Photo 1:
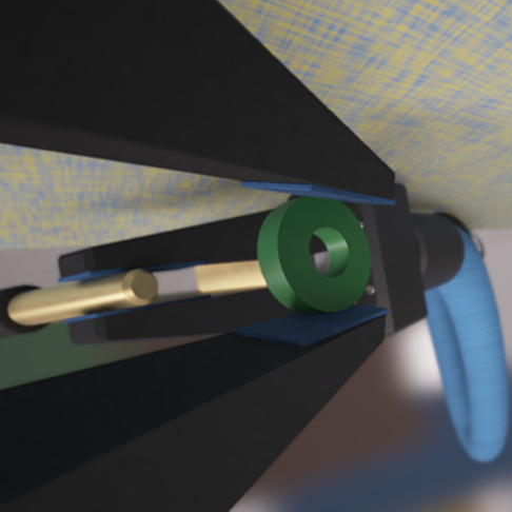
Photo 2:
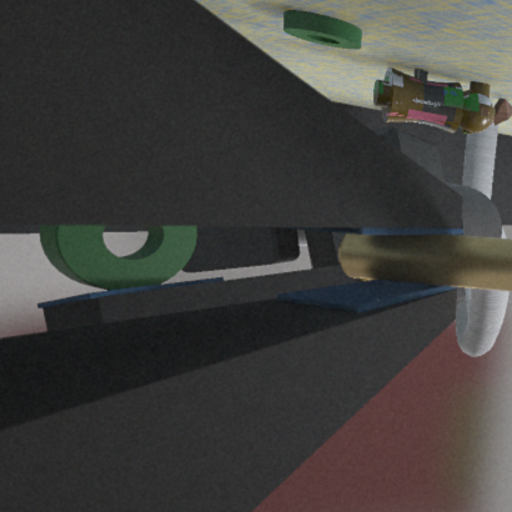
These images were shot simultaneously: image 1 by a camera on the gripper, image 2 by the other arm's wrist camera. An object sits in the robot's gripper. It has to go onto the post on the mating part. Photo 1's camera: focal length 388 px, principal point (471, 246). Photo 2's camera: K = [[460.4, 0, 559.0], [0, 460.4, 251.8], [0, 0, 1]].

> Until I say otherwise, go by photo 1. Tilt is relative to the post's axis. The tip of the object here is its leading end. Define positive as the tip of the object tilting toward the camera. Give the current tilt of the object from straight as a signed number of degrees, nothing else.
-14
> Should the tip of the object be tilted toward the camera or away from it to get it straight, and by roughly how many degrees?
Toward the camera, 14°
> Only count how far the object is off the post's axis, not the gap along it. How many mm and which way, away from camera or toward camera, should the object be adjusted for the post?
8 mm away from the camera.
